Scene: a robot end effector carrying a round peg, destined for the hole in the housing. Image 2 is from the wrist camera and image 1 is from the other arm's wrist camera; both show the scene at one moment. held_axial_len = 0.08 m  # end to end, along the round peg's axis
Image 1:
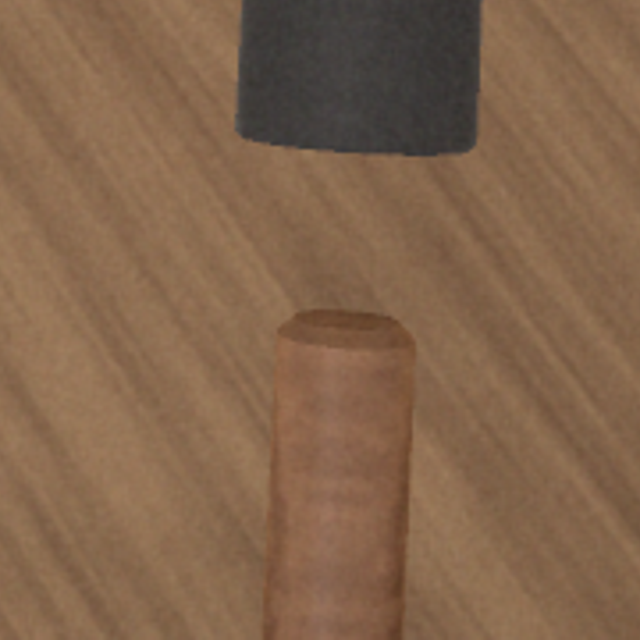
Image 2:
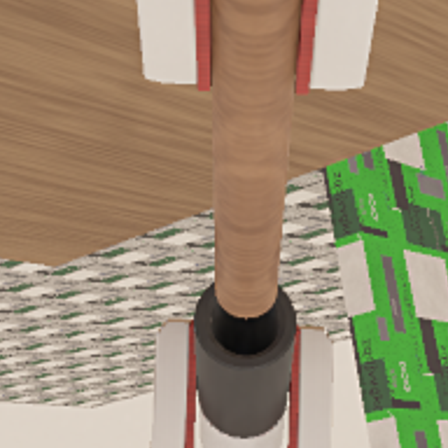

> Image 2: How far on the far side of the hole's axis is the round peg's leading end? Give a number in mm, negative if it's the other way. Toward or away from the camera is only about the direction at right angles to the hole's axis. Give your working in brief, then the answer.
Image 2: tip at (246, 290), hole at (245, 319)
Image 1: tip at (346, 319), hole at (355, 142)
Let g be the gap along the axis, d the offset away from image 2's camera, and s the offset to the right in image 2
s ≈ 0.0 mm
In image 2 it looks 3.8 mm out along the axis: 0.36 g + 0.93 d = 3.8
In image 1 it looks 10.6 mm out along the axis: 1.0 g - 0.09 d = 10.6
Solving: g = 10.6 mm, d = 0.0 mm
Answer: 0.0
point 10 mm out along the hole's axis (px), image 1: (347, 308)
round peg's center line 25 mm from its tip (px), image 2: (248, 211)
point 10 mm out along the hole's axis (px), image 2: (246, 292)
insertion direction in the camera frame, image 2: [0.05, 0.57, 0.82]
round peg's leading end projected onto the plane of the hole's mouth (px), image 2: (245, 319)
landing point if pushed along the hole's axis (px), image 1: (355, 142)

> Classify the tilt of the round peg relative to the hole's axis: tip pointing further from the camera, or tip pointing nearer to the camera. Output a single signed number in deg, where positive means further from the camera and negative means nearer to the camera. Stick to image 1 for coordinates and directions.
0
